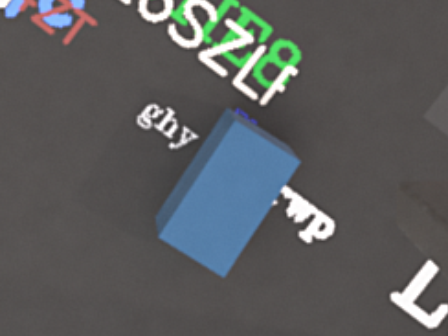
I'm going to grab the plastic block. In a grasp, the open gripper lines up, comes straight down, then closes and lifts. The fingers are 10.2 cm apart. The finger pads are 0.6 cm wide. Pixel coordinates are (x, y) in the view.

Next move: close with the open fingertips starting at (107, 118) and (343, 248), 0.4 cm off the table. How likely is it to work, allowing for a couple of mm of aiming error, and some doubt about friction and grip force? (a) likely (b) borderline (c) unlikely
a
